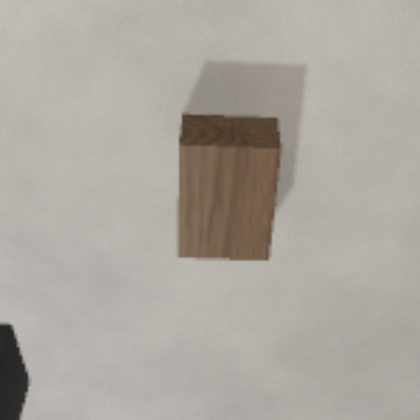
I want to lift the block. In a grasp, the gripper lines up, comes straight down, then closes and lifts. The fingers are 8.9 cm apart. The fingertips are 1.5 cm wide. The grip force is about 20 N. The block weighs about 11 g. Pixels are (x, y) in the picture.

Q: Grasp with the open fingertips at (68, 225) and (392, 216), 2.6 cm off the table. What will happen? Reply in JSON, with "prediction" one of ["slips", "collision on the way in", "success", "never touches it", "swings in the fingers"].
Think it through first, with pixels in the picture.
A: Way in: clear.
Between the pads: nothing. They close 1.0 cm short of it.
Answer: {"prediction": "never touches it"}
